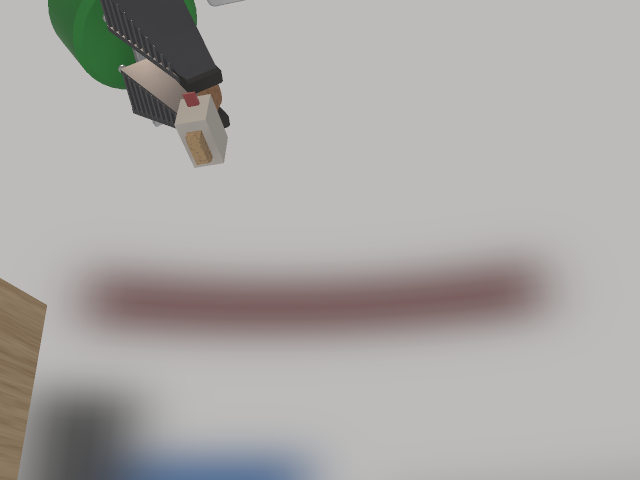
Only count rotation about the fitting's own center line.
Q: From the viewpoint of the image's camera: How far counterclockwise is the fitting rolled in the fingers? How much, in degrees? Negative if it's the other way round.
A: +11
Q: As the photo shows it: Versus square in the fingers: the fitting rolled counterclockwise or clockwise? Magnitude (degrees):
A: 11° counterclockwise
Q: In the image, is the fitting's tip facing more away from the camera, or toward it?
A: toward
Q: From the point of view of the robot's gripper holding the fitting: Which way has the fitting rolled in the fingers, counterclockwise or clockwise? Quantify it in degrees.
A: 11° clockwise
